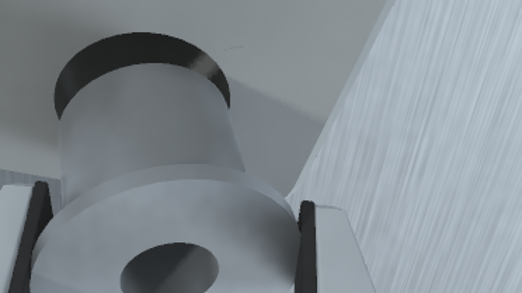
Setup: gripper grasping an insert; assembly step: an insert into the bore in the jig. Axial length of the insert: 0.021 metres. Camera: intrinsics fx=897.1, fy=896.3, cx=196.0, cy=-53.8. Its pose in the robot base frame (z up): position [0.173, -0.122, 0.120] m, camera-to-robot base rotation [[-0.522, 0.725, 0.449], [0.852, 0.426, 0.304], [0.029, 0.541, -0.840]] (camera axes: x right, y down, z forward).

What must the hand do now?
Tilt the insert's back end 8 degrees left, pivoting on its leading end. Move the insert 2.0 mm towards the camera. Then guide it straight in.

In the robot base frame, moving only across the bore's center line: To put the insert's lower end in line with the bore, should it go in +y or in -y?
-y

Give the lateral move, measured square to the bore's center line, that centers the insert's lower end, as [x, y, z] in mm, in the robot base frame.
[-1.6, -1.2, 0.0]

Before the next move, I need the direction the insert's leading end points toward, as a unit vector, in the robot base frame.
[0.06, -0.13, -0.99]
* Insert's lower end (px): [144, 129]
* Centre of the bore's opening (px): [142, 101]
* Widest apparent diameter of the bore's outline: 176 px
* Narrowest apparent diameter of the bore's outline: 131 px
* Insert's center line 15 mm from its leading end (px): [161, 226]
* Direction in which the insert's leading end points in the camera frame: [-0.17, -0.54, 0.82]
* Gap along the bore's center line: 2.8 mm
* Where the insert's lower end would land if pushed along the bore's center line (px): [144, 113]
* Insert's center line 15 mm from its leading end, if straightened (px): [141, 226]
